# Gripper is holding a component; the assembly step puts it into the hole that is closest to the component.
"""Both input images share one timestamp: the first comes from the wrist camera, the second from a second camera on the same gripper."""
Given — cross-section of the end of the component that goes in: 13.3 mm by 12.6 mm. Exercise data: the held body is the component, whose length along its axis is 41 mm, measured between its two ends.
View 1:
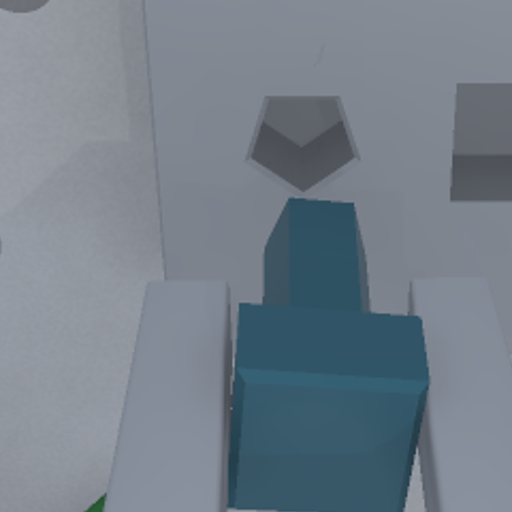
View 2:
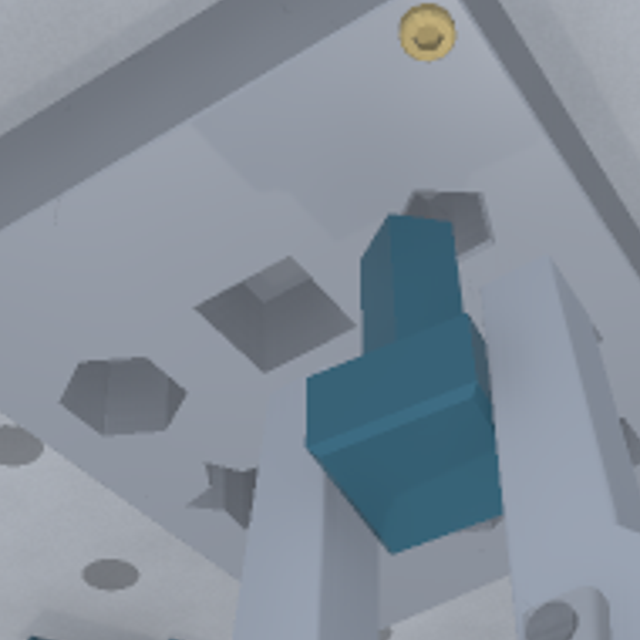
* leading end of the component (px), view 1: [317, 238]
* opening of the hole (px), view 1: [303, 144]
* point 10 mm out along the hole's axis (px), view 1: [304, 175]
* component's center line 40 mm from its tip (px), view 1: [323, 444]
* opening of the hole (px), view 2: [443, 229]
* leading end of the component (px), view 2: [412, 253]
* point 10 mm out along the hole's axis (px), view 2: [451, 276]
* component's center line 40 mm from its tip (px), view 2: [430, 470]
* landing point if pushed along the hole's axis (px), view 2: [404, 197]
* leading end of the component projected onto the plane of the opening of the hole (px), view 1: [314, 198]
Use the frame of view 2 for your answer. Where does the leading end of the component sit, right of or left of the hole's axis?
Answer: left
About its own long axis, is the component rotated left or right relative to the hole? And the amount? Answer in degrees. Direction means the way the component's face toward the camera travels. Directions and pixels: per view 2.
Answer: right, 6°
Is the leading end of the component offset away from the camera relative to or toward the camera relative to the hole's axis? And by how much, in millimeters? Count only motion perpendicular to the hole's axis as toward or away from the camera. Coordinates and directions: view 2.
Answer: toward, 7 mm
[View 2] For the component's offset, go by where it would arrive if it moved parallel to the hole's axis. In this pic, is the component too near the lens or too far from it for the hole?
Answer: Too near
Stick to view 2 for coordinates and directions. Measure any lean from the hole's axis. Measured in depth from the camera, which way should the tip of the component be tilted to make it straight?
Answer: Toward the camera
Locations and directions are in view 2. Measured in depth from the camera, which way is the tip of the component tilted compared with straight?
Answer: Away from the camera
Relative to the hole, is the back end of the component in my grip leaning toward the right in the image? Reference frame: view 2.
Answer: No
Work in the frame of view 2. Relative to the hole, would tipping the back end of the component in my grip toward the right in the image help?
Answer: Yes
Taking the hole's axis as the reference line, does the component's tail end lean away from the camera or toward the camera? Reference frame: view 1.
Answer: away
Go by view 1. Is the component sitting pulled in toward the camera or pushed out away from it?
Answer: Pushed out away from the camera, 8 mm.
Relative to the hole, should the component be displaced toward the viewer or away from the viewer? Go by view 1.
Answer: Toward the viewer
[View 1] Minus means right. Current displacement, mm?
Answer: -1 mm
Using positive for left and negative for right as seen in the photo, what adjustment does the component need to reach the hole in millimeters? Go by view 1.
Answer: +1 mm
